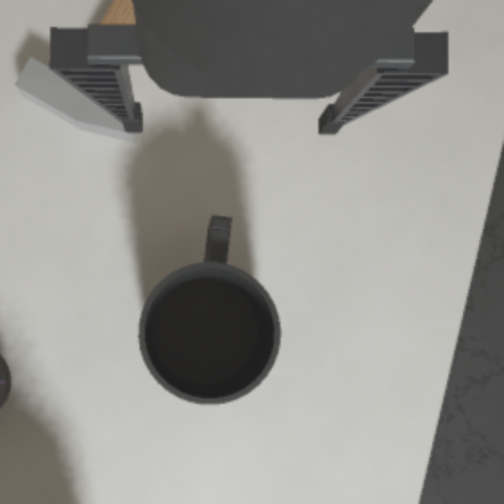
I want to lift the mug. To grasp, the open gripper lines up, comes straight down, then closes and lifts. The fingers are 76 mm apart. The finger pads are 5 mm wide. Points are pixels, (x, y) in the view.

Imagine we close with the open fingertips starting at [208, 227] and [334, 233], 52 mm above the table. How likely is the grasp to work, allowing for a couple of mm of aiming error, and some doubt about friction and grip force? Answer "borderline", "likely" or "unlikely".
borderline
